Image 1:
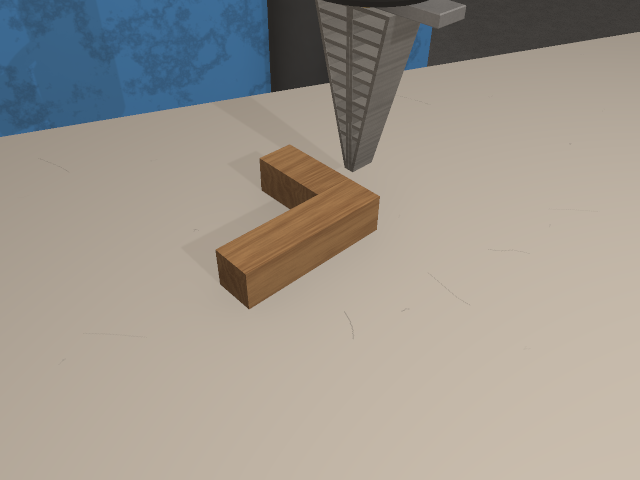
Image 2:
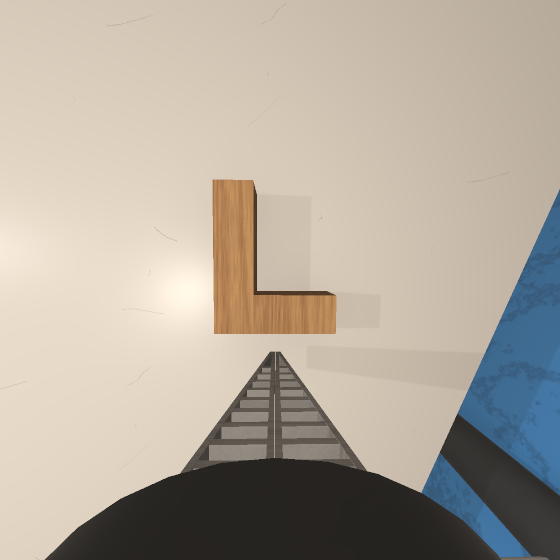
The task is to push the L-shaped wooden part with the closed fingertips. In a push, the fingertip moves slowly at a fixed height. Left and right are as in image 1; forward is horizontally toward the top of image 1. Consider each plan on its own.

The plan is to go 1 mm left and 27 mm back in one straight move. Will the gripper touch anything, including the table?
Yes

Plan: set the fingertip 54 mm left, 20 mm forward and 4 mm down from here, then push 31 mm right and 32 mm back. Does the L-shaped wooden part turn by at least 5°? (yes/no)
yes

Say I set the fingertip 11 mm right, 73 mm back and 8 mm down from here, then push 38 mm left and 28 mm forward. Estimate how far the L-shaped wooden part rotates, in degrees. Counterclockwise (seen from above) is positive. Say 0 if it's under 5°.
0

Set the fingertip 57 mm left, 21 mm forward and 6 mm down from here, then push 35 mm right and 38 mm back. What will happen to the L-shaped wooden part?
It slides, and turns clockwise by about 15° (seen from above).

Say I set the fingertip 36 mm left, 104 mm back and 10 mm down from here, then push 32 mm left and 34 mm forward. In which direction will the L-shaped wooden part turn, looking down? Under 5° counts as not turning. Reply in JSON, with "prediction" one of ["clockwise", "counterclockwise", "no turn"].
{"prediction": "clockwise"}

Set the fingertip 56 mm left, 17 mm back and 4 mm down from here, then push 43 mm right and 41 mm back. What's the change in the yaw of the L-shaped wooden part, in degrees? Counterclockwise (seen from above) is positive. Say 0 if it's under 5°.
0

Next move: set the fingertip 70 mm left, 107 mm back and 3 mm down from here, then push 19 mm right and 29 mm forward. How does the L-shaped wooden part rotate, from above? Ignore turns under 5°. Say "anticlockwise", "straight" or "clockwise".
straight

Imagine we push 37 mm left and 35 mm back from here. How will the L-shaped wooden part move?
It slides, and turns counterclockwise by about 15° (seen from above).

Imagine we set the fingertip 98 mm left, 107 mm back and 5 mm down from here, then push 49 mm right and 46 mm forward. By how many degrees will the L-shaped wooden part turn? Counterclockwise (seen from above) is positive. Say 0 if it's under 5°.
0

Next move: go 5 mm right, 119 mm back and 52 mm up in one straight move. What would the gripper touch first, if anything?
Nothing
